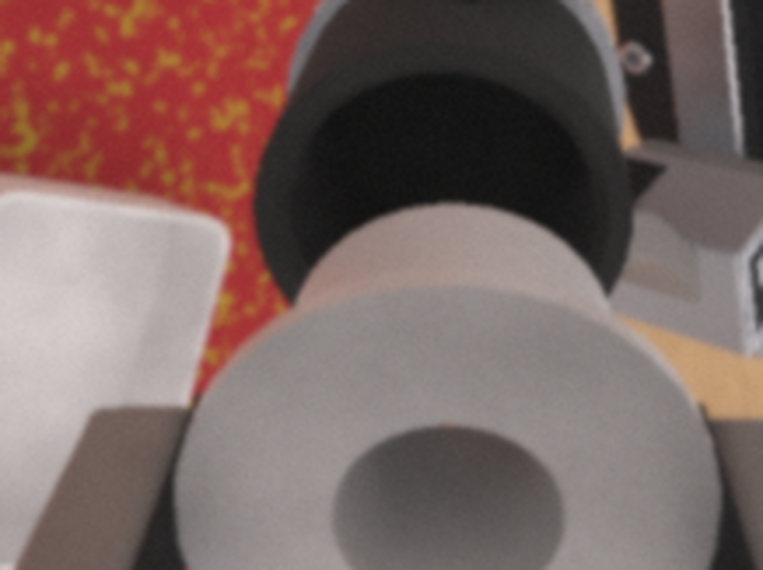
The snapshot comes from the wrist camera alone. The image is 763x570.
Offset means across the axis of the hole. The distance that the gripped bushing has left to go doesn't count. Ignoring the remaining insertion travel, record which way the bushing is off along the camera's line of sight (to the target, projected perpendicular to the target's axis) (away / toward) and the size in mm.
Away, 6.8 mm
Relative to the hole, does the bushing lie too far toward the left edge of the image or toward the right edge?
It lies too far toward the right edge.
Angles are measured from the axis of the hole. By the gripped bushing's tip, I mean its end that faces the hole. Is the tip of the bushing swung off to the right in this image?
No.
